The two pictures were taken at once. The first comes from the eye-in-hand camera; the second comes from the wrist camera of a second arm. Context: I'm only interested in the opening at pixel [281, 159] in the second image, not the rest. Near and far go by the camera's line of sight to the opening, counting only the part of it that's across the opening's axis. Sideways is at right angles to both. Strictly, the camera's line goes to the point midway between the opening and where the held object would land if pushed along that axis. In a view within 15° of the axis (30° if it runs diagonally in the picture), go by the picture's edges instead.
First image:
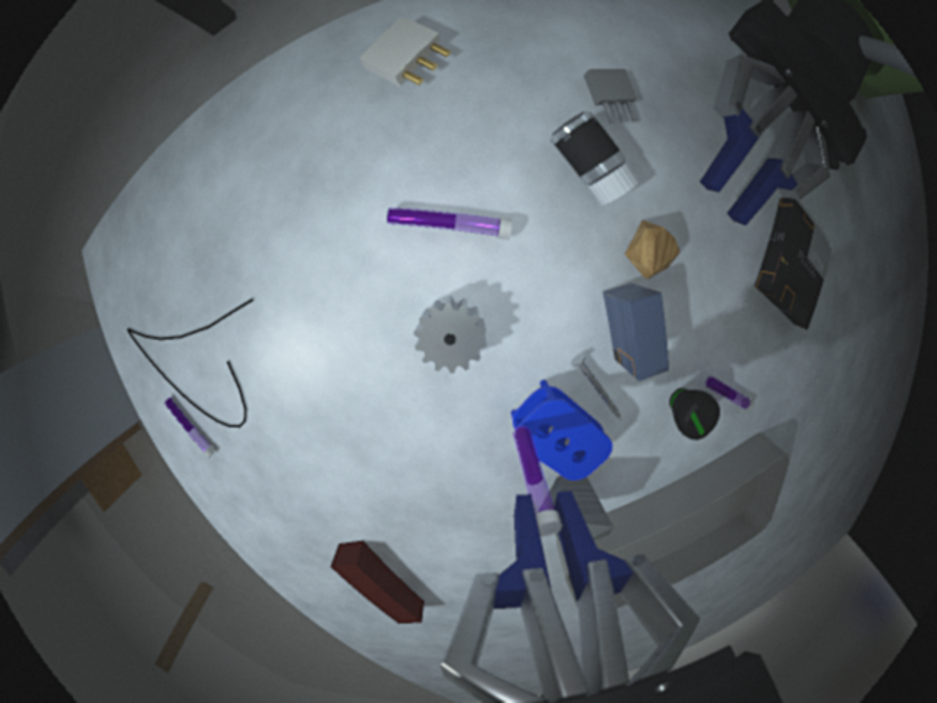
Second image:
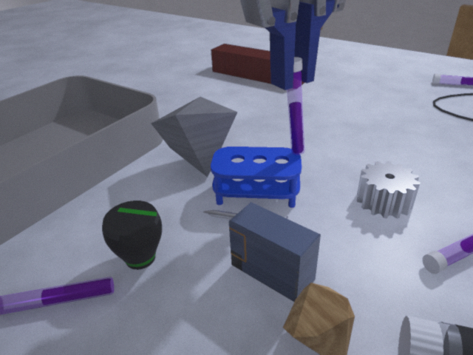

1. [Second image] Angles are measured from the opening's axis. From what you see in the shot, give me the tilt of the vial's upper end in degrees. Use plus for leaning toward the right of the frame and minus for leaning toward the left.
-6.2°
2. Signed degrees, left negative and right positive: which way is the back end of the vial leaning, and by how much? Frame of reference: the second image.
-6.2°
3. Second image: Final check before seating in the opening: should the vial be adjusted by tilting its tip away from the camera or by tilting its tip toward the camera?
It should be adjusted by tilting its tip 2.8° away from the camera.
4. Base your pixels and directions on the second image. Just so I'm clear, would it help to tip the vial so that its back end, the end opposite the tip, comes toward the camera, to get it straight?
Yes
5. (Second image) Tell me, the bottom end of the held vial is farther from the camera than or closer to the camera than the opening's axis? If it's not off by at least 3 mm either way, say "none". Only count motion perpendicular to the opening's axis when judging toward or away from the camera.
Farther
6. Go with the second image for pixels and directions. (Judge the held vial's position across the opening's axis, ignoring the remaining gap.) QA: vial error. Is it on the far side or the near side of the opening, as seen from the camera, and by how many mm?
Far side, 8.3 mm
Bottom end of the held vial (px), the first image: (521, 431)
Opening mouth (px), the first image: (545, 431)
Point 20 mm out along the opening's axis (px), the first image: (552, 452)
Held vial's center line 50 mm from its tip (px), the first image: (541, 503)
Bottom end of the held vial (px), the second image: (298, 152)
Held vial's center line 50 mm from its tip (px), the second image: (293, 82)
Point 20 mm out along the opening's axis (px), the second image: (282, 133)
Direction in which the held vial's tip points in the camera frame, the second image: [0.14, 0.84, 0.52]
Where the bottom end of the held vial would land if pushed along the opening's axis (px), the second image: (297, 153)
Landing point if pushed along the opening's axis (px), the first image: (520, 430)
